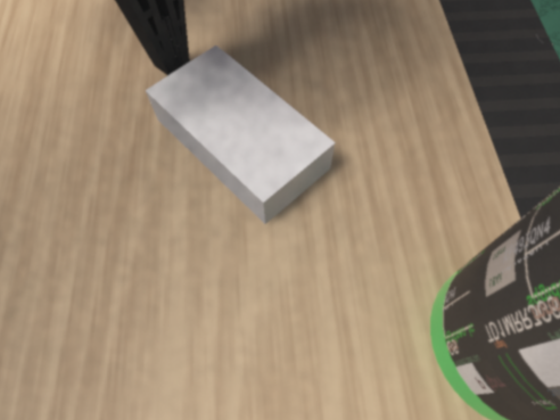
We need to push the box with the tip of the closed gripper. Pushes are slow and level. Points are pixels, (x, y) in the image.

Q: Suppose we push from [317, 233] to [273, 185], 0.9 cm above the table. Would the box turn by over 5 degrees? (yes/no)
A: no
